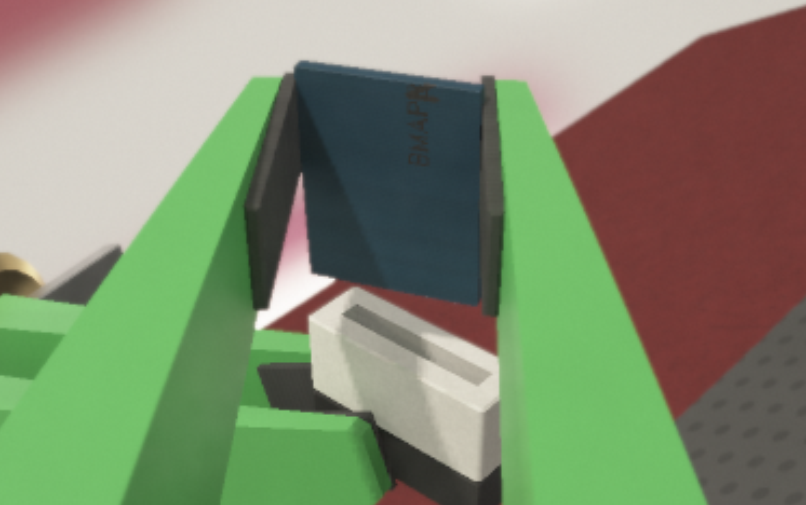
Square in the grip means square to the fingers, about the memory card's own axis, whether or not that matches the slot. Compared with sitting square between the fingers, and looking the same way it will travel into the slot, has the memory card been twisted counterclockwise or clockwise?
clockwise
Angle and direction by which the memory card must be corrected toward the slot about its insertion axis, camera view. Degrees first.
21° clockwise
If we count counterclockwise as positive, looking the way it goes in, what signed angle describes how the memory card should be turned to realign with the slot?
-21°
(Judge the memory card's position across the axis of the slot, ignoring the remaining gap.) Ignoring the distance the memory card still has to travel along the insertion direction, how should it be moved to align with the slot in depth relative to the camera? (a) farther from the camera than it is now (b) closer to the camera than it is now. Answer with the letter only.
a
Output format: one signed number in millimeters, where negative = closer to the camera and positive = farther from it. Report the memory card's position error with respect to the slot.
-2.0
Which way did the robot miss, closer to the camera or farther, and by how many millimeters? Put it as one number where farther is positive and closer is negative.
-2.0 mm
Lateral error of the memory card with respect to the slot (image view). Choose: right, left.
Left
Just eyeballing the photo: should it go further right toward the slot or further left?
It should go further right.
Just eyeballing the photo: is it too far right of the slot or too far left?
It's too far left.
